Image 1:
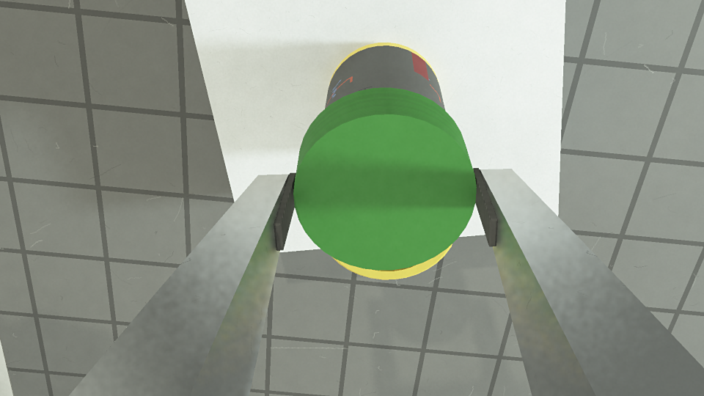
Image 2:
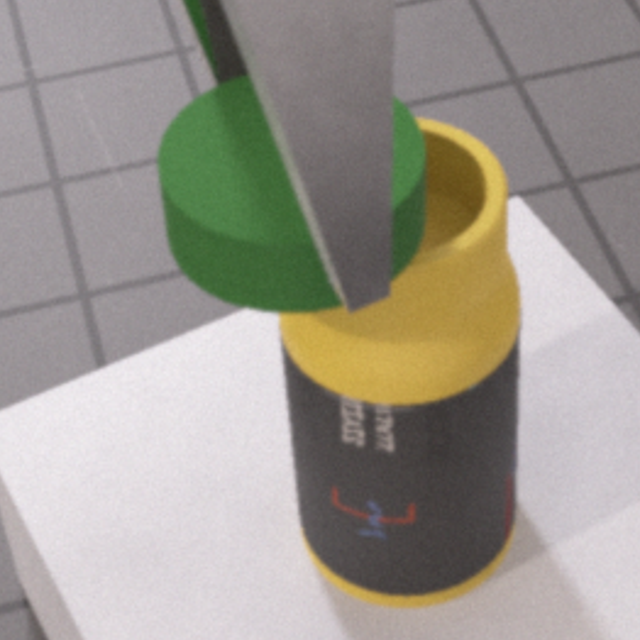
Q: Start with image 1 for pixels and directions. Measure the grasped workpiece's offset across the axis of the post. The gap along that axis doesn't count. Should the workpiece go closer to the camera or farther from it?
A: Farther

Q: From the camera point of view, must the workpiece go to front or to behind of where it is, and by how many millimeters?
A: To behind, 17 mm

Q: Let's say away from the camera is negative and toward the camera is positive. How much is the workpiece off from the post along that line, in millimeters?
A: +17 mm

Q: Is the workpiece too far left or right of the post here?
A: left
